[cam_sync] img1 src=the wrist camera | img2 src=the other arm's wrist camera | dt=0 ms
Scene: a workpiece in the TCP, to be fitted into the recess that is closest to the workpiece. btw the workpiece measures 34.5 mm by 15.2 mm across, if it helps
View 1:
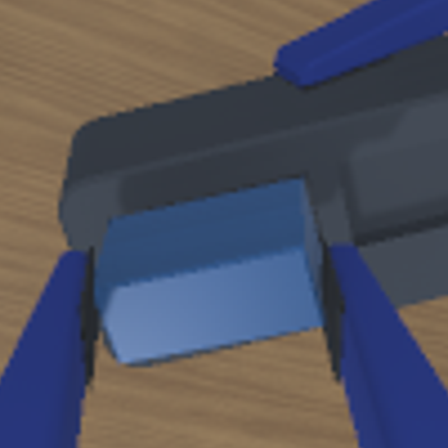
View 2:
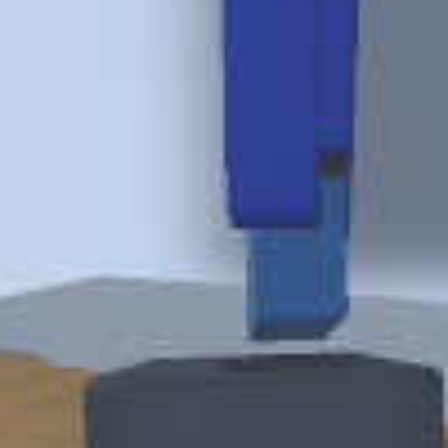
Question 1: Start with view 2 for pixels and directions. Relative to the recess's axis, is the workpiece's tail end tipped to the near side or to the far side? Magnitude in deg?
6° to the far side
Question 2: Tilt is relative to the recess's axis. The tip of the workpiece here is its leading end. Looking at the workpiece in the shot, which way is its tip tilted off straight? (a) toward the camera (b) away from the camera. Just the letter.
a
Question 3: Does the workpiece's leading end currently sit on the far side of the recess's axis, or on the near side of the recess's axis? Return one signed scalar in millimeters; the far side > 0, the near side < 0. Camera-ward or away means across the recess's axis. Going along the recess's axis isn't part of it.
-0.2
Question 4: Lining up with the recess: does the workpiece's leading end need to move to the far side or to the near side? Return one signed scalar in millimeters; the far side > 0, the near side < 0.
+0.2
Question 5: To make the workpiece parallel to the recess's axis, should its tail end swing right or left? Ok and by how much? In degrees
0°
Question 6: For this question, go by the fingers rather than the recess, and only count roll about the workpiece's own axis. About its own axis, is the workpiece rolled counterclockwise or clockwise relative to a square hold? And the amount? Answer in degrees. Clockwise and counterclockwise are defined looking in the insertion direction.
15° counterclockwise
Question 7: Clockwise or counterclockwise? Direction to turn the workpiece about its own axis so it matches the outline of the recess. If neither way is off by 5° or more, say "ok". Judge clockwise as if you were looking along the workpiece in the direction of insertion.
ok
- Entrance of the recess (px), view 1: (217, 237)
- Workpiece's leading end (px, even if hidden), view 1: (216, 234)
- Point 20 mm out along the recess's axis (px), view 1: (223, 296)
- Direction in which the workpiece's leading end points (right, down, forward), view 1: [0.02, -0.45, 0.89]
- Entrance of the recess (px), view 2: (276, 357)
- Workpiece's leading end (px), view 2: (293, 331)
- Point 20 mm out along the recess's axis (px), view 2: (273, 246)
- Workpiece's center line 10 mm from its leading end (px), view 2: (292, 276)
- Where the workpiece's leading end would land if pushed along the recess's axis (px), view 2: (294, 356)
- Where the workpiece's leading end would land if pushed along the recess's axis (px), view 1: (215, 222)
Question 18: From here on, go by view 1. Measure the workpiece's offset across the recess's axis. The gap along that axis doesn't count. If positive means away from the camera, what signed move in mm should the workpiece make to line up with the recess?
+3.2 mm
